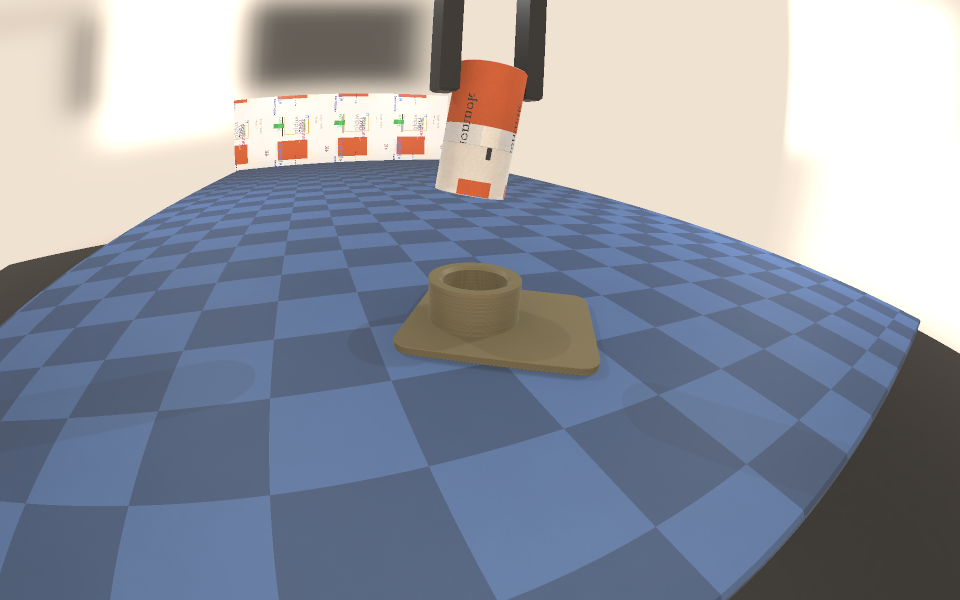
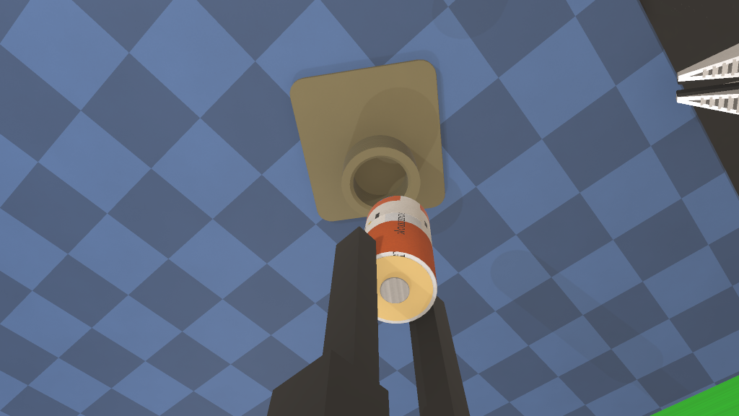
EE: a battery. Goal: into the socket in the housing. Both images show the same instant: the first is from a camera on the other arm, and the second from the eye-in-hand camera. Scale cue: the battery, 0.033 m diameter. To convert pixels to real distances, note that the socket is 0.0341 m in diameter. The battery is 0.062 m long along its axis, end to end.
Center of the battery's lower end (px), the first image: (469, 193)
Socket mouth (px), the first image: (475, 276)
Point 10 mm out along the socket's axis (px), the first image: (476, 258)
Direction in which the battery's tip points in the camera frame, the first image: [-0.18, 0.93, 0.33]
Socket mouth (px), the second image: (380, 184)
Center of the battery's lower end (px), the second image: (397, 224)
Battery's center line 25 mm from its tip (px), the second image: (396, 246)
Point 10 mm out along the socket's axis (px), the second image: (381, 191)
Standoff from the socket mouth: 43.9 mm
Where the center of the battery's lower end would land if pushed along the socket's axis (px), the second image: (392, 188)
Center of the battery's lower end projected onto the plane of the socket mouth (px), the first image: (465, 280)
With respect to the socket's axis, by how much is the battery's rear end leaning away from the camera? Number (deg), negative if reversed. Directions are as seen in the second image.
-7
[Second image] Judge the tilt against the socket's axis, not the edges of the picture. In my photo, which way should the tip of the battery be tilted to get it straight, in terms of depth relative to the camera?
Toward the camera
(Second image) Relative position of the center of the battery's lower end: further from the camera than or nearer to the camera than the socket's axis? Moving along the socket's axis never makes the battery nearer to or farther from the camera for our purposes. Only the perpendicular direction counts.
Further
